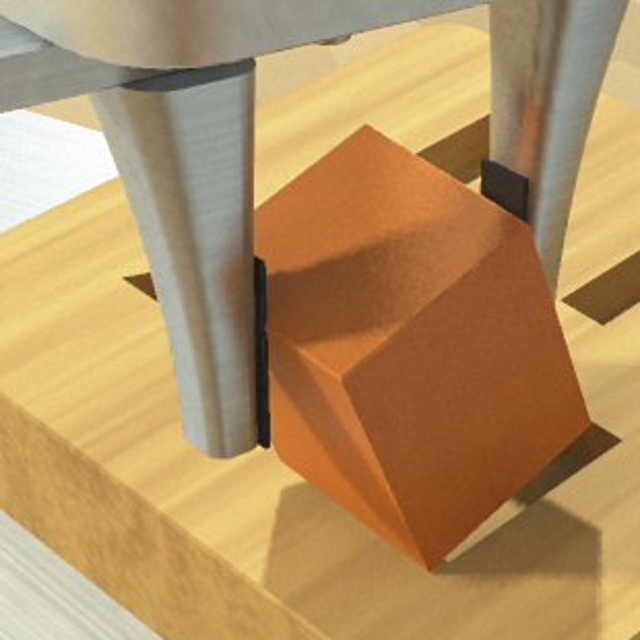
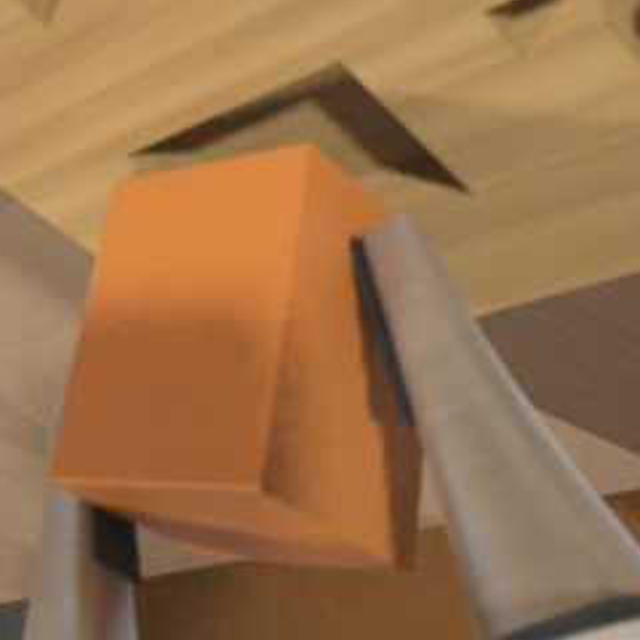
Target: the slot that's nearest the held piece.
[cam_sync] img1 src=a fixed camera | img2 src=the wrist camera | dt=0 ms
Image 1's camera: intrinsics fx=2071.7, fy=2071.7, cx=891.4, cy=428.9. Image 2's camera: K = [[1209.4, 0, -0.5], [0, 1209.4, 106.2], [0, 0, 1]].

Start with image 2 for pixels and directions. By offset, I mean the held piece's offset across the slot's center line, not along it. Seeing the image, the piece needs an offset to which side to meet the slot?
The right
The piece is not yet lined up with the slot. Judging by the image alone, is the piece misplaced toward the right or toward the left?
Toward the left
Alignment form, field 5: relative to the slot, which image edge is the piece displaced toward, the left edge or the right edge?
Left edge
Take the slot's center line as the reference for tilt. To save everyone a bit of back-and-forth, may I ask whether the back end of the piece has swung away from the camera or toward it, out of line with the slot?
Away
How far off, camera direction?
2.8 mm too far from the camera.
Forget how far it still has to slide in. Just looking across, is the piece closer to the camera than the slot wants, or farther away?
farther away
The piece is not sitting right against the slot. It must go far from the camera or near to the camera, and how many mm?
Near to the camera, by 2.8 mm.
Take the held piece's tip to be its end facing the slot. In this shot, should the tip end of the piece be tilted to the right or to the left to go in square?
It should be tilted to the left.
